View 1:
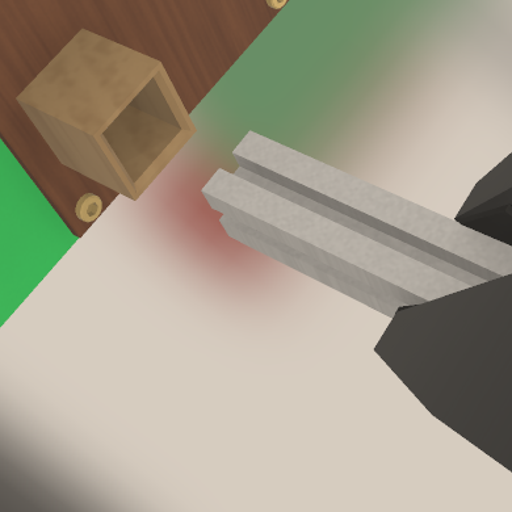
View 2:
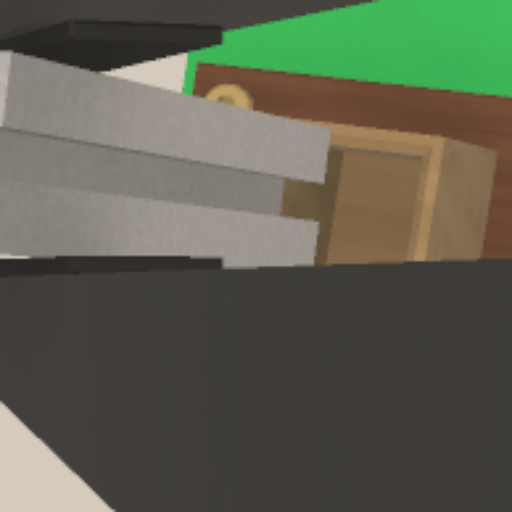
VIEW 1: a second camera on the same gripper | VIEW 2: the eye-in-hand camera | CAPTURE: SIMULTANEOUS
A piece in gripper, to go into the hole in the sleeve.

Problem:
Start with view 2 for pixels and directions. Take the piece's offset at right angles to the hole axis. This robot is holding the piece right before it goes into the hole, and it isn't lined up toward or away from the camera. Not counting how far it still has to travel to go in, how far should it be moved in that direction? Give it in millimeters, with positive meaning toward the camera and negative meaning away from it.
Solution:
+1.7 mm
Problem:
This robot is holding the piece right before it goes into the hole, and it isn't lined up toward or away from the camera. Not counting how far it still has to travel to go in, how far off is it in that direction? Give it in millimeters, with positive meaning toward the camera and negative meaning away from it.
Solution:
-1.7 mm
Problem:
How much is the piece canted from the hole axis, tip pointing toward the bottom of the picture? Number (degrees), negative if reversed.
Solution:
0
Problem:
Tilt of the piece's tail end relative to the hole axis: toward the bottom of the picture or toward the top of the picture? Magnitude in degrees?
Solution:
0 degrees
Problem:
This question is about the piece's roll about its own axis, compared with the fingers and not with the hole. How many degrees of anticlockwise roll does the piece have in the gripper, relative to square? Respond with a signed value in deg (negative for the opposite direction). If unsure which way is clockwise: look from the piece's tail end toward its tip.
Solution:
-7
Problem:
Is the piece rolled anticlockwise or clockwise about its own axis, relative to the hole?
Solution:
Anticlockwise
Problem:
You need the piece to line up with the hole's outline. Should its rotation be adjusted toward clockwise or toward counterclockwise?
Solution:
It should be adjusted toward clockwise.
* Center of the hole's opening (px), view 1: (147, 133)
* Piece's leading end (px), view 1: (239, 184)
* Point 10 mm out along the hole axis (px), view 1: (184, 150)
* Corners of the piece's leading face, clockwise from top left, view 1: (249, 130), (274, 178), (229, 236), (200, 190)
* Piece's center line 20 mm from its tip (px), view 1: (321, 223)
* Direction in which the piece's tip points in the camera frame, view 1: [-0.79, -0.42, 0.44]
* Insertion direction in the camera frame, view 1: [-0.79, -0.42, 0.44]
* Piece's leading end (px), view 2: (251, 194)
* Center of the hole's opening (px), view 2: (341, 215)
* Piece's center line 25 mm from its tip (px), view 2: (156, 180)
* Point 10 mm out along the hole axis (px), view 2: (312, 211)
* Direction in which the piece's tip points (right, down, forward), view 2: [0.51, 0.01, 0.86]
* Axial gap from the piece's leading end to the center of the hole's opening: 24.3 mm
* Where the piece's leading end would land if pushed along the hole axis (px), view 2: (328, 206)
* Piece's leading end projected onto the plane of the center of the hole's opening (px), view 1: (148, 141)
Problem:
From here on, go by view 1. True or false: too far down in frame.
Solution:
True
